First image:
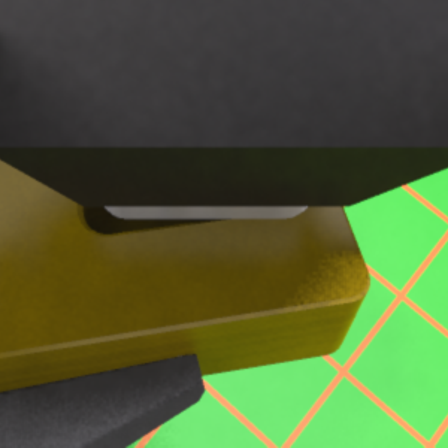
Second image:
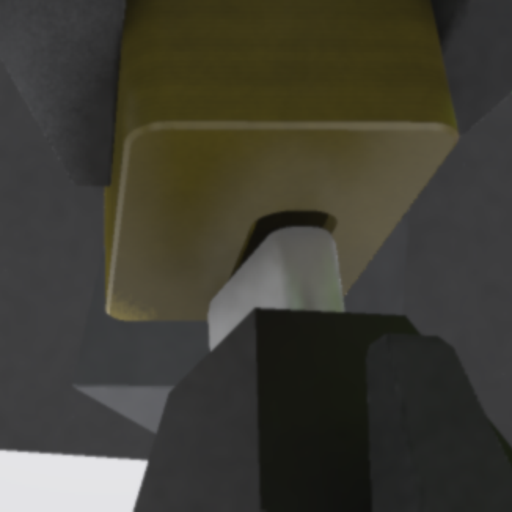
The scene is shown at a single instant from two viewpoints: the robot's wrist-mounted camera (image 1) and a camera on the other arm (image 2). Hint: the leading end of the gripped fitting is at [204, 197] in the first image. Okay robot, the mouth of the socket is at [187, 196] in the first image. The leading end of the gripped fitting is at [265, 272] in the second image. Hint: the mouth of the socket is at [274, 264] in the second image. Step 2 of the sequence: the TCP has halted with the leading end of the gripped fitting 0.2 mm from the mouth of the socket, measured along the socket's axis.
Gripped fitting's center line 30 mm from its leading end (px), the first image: [228, 58]
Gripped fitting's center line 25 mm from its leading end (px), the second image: [286, 491]
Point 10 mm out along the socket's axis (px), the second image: [282, 347]
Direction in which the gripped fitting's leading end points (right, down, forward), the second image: [-0.02, -0.87, 0.49]
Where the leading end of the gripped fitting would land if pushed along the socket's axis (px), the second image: [265, 271]
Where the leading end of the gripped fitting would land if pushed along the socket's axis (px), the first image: [204, 197]
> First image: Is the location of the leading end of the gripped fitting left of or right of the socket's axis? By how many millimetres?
Right, 2.3 mm
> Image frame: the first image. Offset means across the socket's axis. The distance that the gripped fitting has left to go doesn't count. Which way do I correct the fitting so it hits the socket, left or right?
left
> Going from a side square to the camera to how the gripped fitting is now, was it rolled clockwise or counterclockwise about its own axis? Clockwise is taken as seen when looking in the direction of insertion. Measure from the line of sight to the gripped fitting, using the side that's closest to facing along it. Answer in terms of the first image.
Counterclockwise
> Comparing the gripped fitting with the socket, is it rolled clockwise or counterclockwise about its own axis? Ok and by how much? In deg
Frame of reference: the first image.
Clockwise, 9°
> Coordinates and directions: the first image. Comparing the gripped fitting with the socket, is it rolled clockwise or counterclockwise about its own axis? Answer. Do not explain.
Clockwise
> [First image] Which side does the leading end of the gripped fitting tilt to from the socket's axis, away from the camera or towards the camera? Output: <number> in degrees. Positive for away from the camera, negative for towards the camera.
0
